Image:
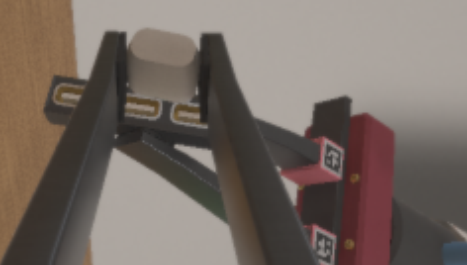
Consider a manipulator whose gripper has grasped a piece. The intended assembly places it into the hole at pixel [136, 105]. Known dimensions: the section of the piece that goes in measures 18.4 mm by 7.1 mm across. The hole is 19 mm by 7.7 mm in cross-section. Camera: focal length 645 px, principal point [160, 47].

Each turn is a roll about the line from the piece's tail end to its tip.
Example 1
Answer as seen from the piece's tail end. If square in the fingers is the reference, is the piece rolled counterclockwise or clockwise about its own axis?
Clockwise

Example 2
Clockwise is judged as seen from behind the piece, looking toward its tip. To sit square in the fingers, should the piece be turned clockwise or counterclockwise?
Counterclockwise
